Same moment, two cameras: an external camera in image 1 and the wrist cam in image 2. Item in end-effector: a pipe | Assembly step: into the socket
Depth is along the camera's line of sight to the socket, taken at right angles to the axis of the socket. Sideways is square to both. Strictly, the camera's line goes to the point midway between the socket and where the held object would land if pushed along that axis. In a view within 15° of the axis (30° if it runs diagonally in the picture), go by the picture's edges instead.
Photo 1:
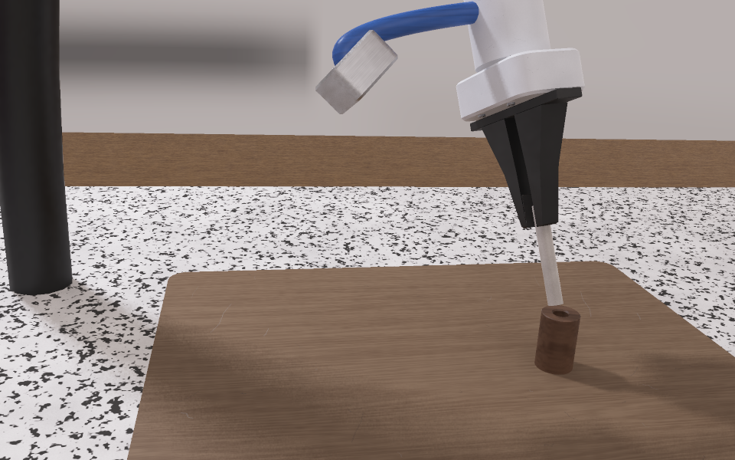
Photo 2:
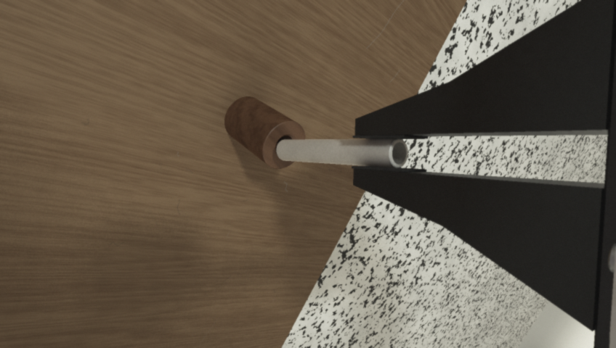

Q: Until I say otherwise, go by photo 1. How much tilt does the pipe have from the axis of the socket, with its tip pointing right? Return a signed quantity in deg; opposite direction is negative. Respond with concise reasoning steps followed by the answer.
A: Tip at (555, 304)
30 mm back along its center line: (548, 259)
If it were straight, that would be at (561, 261)
The difference has a component of 13.9 px left
At about 1.6 px/mm, that's 13.9 / 1.6 = 8.7 mm
Its back end leans asin(8.7 / 30) = 17° that way, so its tip points right
Final answer: 17
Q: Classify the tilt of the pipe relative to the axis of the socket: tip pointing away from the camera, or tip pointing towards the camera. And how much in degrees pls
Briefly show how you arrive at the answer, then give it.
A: If it were straight, the pipe would be seen about 67° from end-on
It's seen about 82° from end-on
Its back end leans 82 - 67 = 15° away from the camera, so its tip points towards the camera
Final answer: Towards, 15°
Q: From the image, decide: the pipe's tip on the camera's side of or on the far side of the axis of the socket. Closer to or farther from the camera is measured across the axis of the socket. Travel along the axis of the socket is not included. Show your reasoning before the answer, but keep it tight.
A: Photo 1: tip at (555, 304), socket at (560, 312)
Photo 2: tip at (285, 150), socket at (285, 145)
Let g be the gap along the axis, d the offset away from photo 1's camera, and s the offset to the right in photo 1
s ≈ -4.1 mm
In photo 1 it looks 4.9 mm out along the axis: 0.91 g + 0.41 d = 4.9
In photo 2 it looks 1.7 mm across the axis (down is positive): -0.96 d + 0.28 s = 1.7
Solving: g = 6.7 mm, d = -3.0 mm
Final answer: Camera's side
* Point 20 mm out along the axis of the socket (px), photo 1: (565, 284)
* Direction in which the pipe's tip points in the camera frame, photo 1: [0.16, 0.99, 0.00]
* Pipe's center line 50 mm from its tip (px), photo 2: (364, 152)
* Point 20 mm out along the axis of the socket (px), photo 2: (310, 163)
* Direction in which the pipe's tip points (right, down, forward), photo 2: [-0.62, -0.06, 0.78]
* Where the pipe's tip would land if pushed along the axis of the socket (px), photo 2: (277, 144)
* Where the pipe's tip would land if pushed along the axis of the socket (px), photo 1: (554, 313)
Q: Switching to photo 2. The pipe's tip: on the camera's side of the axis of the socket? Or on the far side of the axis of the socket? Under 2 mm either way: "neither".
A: Camera's side
